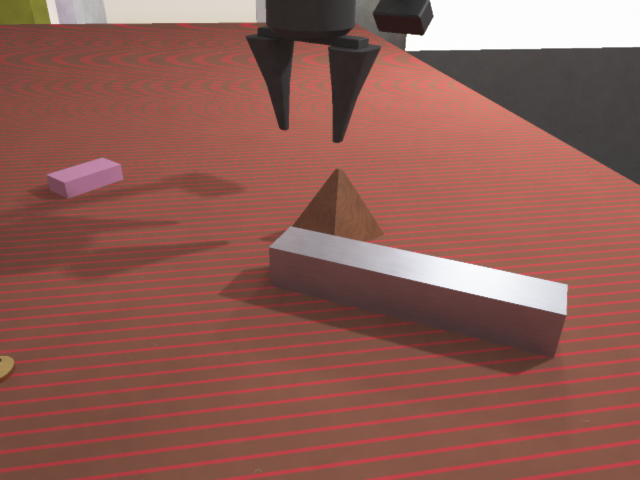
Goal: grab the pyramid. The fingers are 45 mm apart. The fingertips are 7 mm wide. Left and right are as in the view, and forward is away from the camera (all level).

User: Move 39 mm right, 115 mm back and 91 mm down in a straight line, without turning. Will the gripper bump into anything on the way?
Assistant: Yes.
